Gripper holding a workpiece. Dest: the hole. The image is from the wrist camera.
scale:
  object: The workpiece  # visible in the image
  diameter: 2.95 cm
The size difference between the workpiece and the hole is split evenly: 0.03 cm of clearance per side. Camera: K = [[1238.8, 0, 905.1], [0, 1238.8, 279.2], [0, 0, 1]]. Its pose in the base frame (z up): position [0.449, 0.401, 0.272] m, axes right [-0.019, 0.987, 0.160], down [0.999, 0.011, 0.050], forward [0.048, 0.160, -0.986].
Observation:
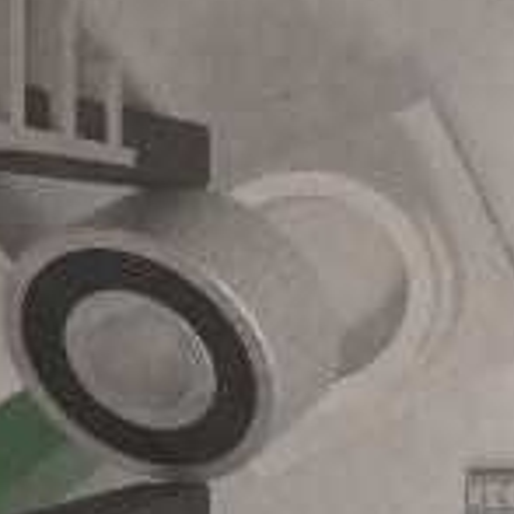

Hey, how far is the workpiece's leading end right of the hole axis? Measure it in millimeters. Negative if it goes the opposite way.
1.8

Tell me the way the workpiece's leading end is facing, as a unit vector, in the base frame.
[-0.38, 0.27, -0.89]

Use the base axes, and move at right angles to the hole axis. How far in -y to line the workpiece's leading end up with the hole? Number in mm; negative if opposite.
1.8

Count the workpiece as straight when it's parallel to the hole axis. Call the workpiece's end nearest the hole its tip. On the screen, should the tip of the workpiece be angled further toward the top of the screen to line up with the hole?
No

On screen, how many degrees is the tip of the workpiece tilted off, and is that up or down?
25°, up

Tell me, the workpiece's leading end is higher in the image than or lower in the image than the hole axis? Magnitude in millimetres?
lower, 1.9 mm

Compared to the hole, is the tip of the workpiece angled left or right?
Right.

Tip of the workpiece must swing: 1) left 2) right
1

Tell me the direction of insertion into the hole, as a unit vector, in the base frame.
[0.05, -0.11, -0.99]
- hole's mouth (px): (307, 290)
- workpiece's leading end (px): (211, 311)
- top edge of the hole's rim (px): (307, 194)
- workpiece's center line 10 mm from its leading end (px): (148, 355)
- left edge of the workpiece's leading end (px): (84, 289)
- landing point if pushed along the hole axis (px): (319, 301)
